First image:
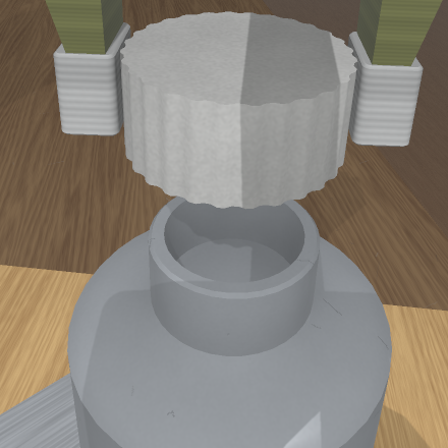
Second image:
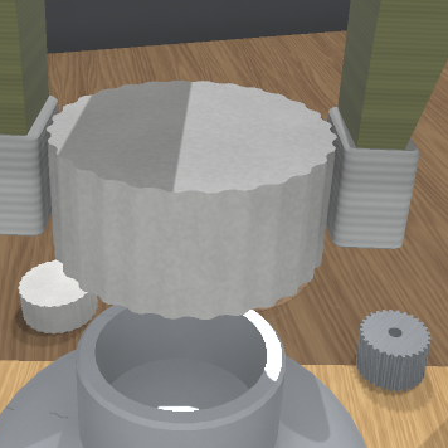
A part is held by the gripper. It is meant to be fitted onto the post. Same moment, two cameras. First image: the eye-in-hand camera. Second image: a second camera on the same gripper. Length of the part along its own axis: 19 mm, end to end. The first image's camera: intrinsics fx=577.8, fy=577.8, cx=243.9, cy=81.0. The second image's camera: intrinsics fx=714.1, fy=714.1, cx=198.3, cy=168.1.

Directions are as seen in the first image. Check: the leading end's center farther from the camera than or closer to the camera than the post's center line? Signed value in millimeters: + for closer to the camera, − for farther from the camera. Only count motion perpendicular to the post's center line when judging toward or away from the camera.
0.0
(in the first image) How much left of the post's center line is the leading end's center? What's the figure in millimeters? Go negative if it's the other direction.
+0.5
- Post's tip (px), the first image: [234, 230]
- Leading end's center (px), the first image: [235, 140]
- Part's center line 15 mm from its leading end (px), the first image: [238, 70]
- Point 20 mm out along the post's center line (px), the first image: [237, 150]
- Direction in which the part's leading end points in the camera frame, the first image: [-0.05, 0.90, 0.43]
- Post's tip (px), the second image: [181, 347]
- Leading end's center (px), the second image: [188, 236]
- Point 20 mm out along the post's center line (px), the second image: [185, 249]
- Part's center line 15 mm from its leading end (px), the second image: [191, 151]
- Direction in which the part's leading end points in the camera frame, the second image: [-0.03, 0.90, 0.43]
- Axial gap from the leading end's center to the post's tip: 22.4 mm
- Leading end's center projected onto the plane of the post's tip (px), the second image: [184, 347]
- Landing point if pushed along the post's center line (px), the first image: [232, 230]
